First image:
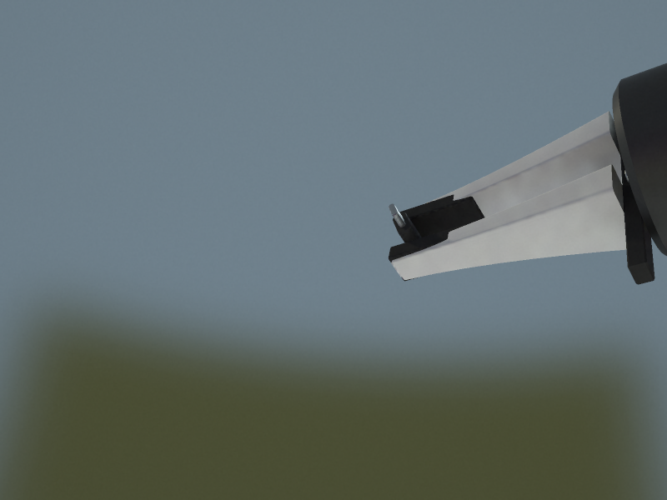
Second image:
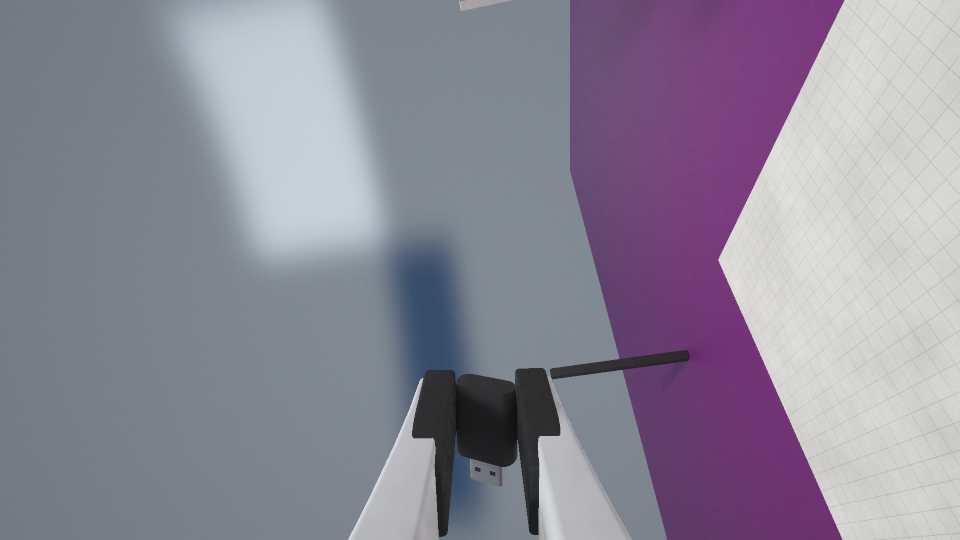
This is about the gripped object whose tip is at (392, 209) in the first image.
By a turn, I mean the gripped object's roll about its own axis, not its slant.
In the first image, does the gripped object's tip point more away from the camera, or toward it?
Toward
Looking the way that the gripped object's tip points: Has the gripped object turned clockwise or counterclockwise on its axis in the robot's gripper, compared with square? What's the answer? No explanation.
Clockwise
